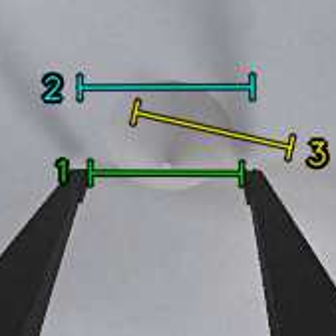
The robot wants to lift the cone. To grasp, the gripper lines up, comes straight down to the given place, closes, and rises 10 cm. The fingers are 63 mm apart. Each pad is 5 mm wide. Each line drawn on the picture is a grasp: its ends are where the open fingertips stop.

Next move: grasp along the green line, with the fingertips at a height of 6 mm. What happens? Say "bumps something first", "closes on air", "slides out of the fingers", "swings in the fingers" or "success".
slides out of the fingers
